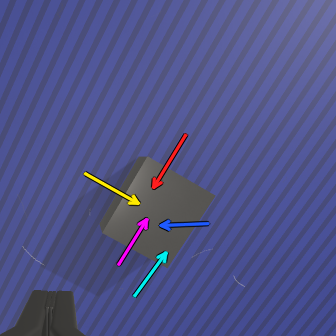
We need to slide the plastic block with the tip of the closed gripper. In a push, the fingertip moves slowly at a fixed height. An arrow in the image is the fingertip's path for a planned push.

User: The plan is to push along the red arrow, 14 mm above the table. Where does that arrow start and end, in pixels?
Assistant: From (185, 135) to (153, 187)

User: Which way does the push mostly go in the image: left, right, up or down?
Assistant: down

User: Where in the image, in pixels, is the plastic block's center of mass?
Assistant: (152, 210)

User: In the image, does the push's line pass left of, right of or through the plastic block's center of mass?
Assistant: Left of it

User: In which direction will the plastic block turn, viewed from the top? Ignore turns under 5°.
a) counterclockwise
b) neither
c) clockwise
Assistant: a
